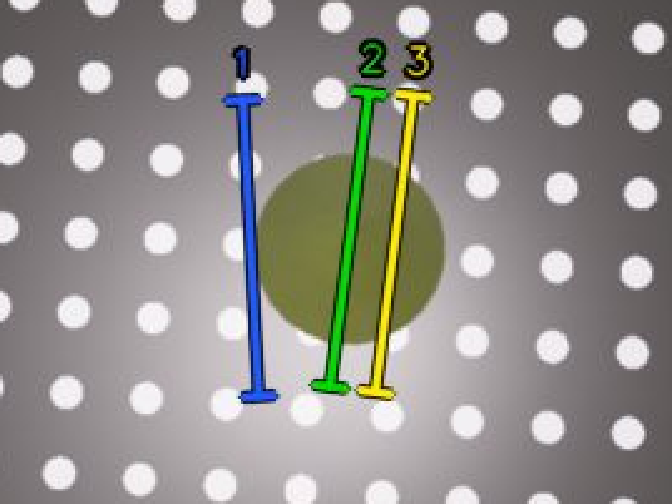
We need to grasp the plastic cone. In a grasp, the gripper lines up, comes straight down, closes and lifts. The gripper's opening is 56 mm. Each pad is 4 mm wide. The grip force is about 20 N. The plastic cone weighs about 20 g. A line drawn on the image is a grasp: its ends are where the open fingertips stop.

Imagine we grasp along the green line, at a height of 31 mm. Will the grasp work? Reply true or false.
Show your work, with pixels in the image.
Open fingertips: (330, 386) and (368, 93)
Way in: clear.
The fingers overlap it by 19 mm from their tips.
Width at the pads: 16 mm
Once gripped, the pads press on it about 20° from head-on.
Weight: about 20 g
Center of mass: (349, 243), 0 mm horizontally from the middle of where it's gripped
The pads can hold that.
Answer: true
